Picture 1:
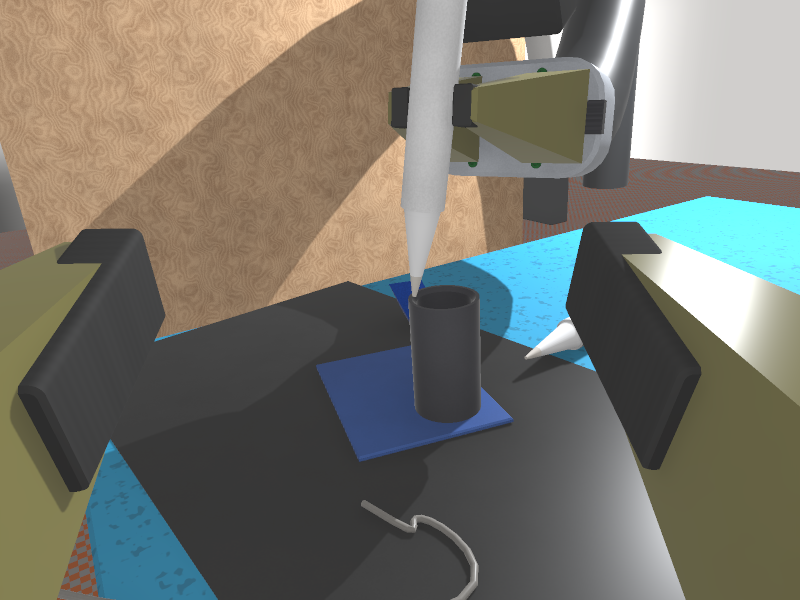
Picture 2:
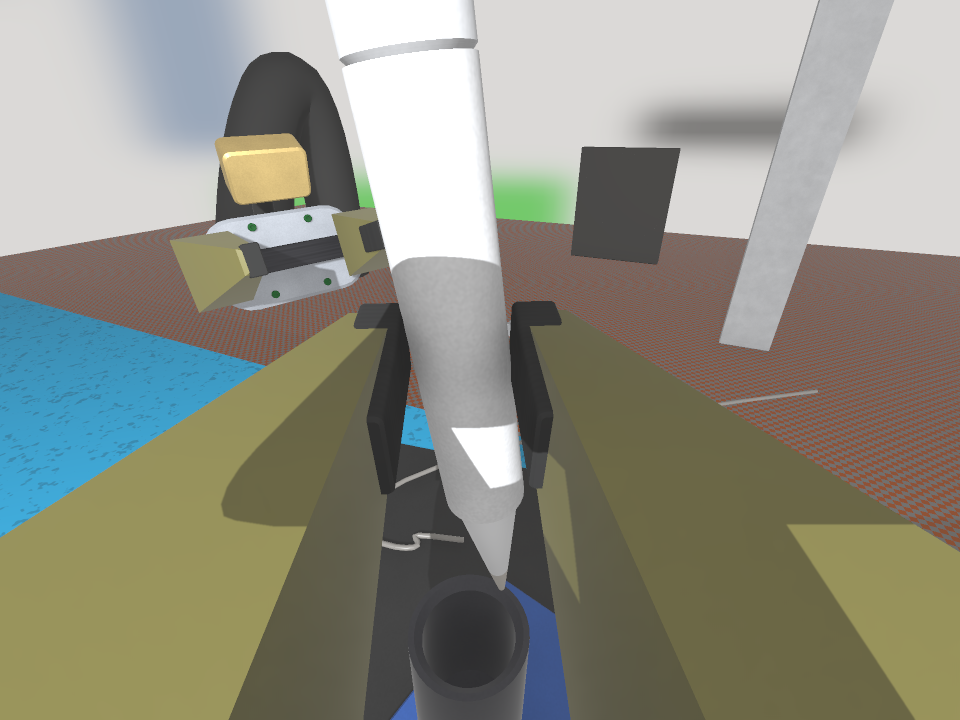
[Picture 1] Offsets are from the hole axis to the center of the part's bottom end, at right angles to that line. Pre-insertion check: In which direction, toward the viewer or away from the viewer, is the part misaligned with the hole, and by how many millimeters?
Toward the viewer, 4 mm
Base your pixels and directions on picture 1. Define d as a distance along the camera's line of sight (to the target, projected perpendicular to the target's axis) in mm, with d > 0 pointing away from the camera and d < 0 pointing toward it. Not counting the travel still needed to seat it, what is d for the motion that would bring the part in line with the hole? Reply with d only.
4
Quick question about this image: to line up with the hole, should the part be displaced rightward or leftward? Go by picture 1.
It should be displaced rightward.
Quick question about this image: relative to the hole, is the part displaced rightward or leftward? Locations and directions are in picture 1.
It's displaced leftward.
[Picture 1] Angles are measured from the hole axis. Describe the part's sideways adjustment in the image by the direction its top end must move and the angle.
Left, 8°
